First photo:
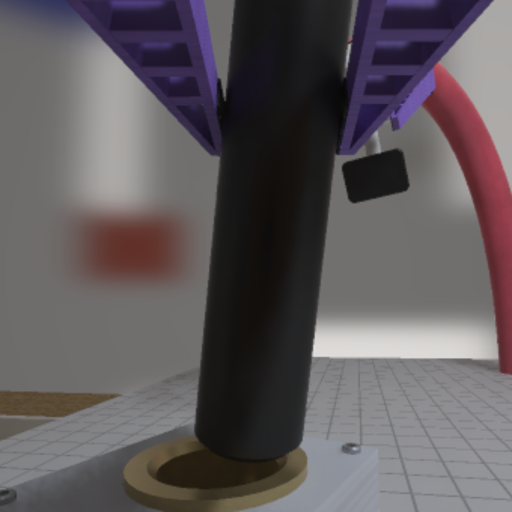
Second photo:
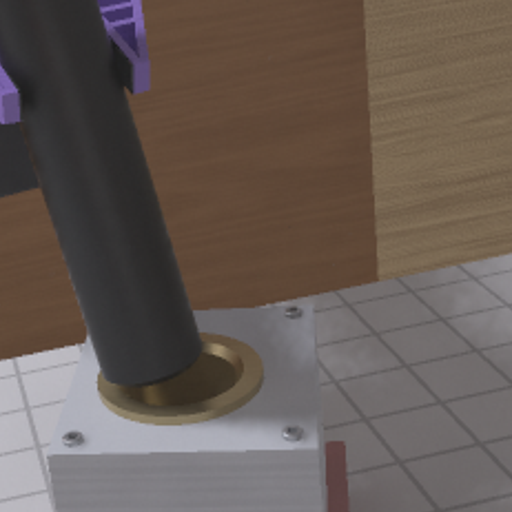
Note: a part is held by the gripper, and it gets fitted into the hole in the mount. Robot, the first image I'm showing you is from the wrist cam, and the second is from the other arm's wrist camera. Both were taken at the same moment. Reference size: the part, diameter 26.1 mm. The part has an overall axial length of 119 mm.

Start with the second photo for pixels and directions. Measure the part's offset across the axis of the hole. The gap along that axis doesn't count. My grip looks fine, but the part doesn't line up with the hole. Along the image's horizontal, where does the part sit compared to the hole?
To the left of it.

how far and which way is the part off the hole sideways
6.0 mm left

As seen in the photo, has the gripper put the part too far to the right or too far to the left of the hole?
It has put it too far to the left.

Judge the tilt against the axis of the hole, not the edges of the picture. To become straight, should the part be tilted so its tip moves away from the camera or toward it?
It should be tilted so its tip moves away from the camera.

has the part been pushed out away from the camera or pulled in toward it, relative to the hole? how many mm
pulled in toward the camera, 3.7 mm

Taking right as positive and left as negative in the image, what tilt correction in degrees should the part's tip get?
-9.5°

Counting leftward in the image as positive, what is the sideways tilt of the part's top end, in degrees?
9.5°
